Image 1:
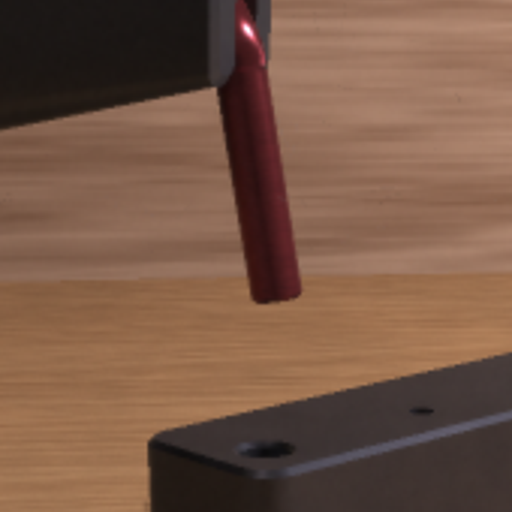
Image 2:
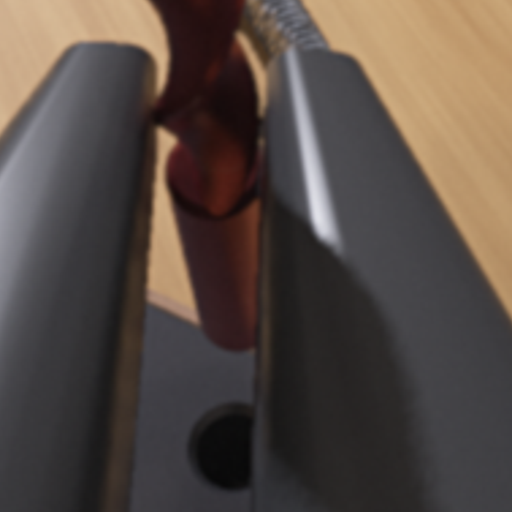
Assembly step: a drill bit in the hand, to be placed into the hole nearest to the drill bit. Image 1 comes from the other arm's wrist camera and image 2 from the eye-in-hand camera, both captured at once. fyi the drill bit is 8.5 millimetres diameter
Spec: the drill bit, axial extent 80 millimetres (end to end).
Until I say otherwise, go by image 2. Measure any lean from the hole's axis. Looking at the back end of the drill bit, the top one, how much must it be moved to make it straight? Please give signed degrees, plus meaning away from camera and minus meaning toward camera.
+11°

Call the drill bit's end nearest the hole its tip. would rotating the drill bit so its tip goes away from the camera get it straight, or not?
no
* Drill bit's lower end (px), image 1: (277, 300)
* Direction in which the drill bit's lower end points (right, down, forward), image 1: [0.15, 0.95, 0.28]

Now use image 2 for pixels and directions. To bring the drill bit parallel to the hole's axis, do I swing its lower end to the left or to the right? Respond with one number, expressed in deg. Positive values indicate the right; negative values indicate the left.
-4

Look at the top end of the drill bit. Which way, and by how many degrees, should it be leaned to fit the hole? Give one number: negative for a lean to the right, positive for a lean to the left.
-4°
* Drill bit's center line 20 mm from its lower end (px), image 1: (257, 174)

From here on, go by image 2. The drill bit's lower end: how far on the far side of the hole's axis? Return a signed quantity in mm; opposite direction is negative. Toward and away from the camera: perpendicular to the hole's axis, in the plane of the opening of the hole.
2.9

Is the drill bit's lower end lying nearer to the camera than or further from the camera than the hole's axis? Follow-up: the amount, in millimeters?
2.9 mm further
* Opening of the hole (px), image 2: (234, 448)
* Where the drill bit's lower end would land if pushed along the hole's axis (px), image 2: (236, 423)
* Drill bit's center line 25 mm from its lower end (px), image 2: (223, 219)
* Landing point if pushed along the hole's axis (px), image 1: (280, 451)
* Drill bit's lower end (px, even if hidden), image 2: (239, 313)
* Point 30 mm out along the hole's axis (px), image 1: (261, 269)
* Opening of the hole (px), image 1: (265, 449)
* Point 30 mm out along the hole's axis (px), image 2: (238, 314)
